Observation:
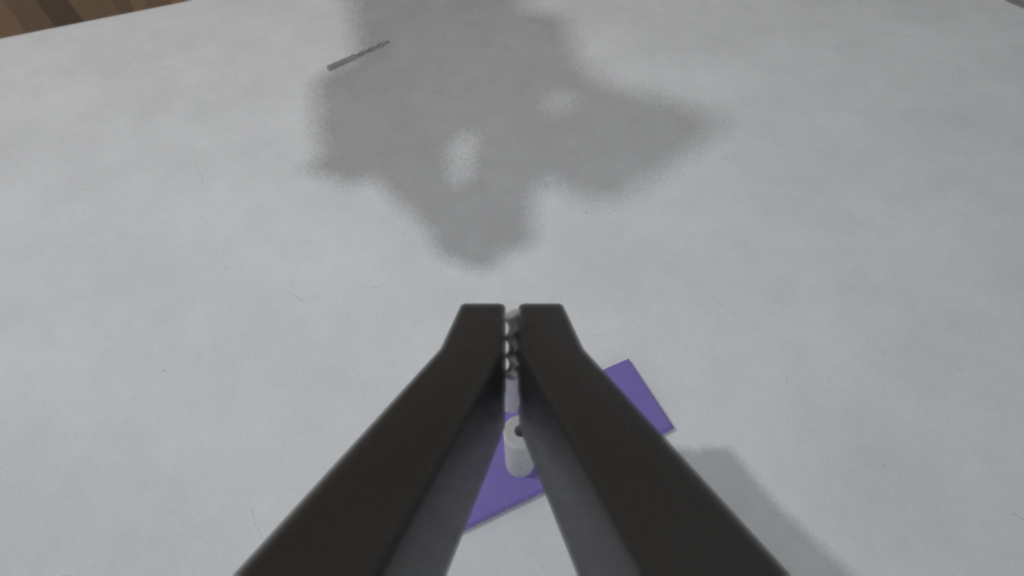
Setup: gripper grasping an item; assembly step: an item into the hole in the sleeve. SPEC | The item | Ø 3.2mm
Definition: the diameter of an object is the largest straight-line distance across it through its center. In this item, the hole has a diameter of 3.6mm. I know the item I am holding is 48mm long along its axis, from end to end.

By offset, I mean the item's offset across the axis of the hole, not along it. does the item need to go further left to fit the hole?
no
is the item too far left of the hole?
yes
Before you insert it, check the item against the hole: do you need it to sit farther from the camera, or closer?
Closer
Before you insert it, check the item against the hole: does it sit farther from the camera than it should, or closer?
Farther
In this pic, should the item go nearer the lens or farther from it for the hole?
Nearer
